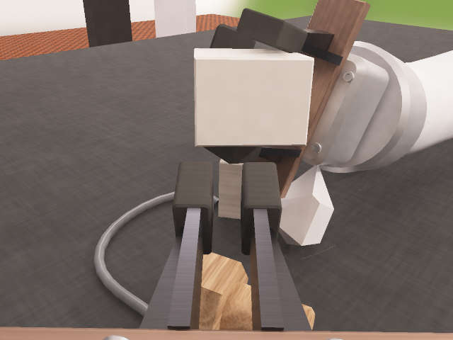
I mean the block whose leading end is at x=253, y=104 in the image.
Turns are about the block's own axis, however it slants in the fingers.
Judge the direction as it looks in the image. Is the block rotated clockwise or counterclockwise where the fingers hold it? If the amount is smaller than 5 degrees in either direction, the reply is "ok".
counterclockwise
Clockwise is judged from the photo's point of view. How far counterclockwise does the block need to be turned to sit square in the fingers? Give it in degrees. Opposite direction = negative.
-19
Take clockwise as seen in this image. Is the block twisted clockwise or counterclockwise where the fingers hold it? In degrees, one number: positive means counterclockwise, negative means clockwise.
19
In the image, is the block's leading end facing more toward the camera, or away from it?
toward
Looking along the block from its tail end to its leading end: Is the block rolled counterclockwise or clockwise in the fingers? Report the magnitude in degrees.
clockwise, 19 degrees
